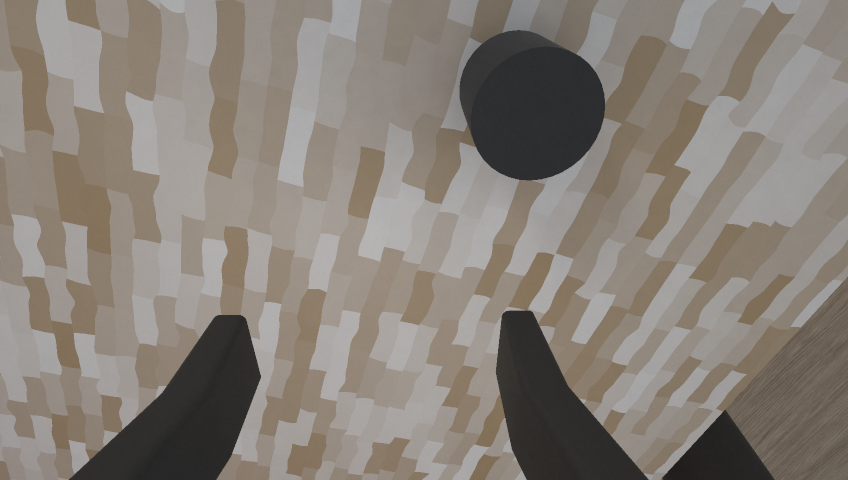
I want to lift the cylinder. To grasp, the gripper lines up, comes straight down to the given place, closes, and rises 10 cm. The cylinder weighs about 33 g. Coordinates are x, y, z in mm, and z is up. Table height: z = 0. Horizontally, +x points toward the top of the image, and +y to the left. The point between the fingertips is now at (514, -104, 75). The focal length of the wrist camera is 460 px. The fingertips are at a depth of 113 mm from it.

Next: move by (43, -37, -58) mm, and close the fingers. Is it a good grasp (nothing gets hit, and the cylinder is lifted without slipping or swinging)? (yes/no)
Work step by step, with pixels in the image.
Open fingertips: (406, 110) and (600, 109)
Their height above the table: 17 mm
Way in: clear.
The fingers overlap it by 18 mm from their tips.
Width at the pads: 36 mm
Once gripped, the pads press on it head-on.
Weight: about 33 g
Center of mass: (523, 102), 3 mm horizontally from the middle of where it's gripped
The pads can hold that.
Answer: yes
